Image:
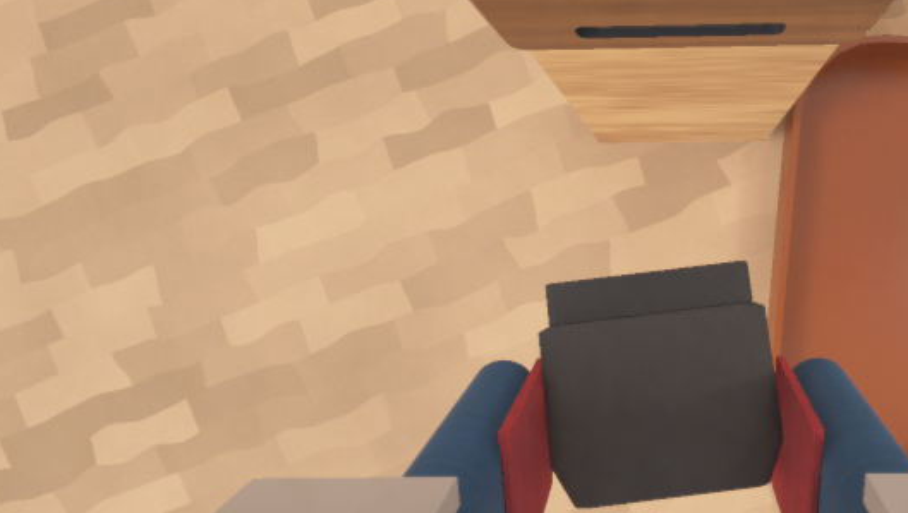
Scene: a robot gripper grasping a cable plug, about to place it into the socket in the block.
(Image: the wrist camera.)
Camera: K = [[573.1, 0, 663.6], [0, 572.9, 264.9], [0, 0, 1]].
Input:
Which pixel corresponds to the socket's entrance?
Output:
(679, 31)
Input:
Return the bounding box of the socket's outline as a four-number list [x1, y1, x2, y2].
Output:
[575, 23, 784, 38]
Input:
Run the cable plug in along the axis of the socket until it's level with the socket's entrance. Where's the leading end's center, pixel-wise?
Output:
(644, 32)
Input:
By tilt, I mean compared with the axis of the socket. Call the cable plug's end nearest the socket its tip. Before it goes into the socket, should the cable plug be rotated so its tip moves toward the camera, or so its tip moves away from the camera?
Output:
It should be rotated so its tip moves toward the camera.
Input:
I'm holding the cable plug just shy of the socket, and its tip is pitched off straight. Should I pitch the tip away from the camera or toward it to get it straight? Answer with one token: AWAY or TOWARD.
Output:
TOWARD
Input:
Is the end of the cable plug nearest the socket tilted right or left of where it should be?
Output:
left
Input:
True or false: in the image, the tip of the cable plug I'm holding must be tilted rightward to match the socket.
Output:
True
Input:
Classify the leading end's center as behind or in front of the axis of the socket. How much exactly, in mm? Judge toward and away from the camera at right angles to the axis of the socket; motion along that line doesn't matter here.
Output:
0 mm
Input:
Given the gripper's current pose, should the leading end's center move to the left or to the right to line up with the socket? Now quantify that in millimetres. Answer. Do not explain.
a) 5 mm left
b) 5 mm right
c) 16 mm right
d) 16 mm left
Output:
b
